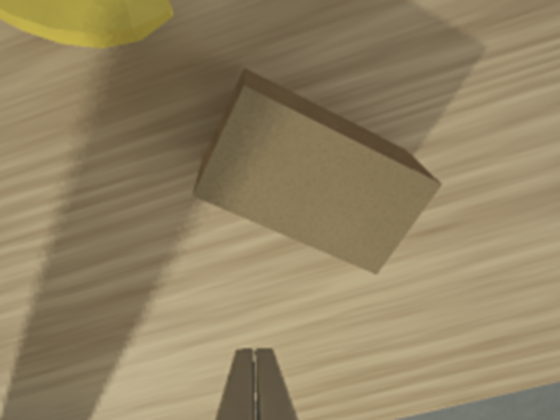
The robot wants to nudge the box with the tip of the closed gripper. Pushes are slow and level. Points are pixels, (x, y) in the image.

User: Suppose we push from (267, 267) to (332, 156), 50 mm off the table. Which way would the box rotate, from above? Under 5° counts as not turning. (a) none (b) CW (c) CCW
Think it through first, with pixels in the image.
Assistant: In the image, it goes mostly up.
The center of mass is at (309, 170). Projected to the push's height, it's at (315, 185).
The push's line passes through the center of mass.
Pushing up, through the center of mass, slides it with almost no turn.
Answer: a
